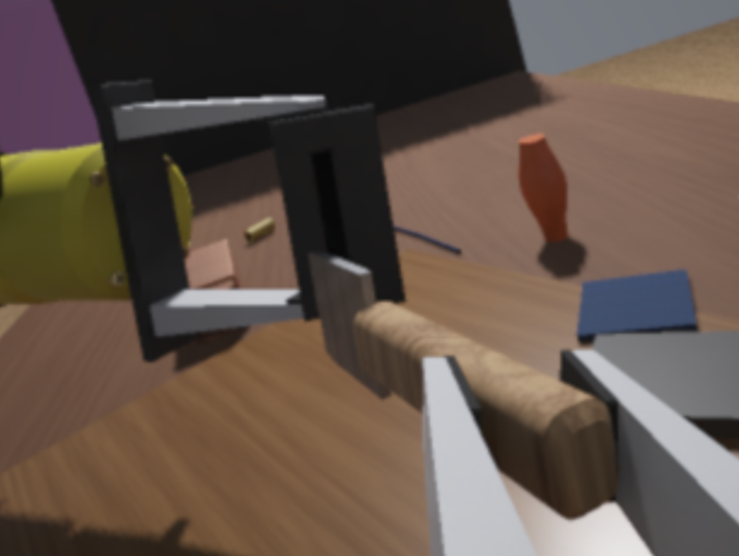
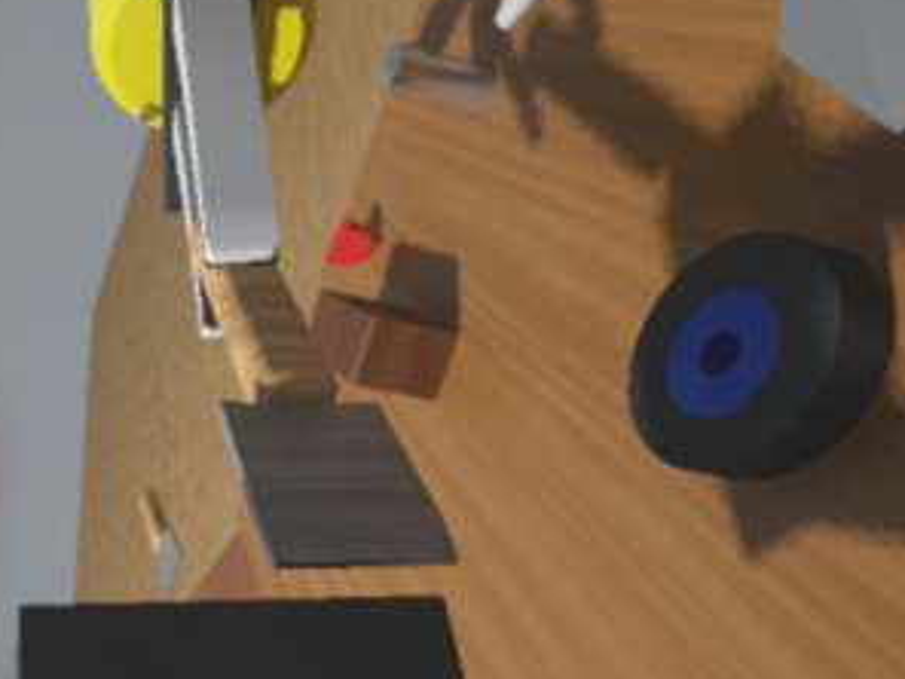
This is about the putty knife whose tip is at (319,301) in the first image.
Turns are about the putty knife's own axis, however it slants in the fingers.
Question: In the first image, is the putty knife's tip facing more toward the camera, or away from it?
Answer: Away
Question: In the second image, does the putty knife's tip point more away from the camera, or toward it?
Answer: Toward
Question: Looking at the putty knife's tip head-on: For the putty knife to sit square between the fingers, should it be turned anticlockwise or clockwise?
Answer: Anticlockwise
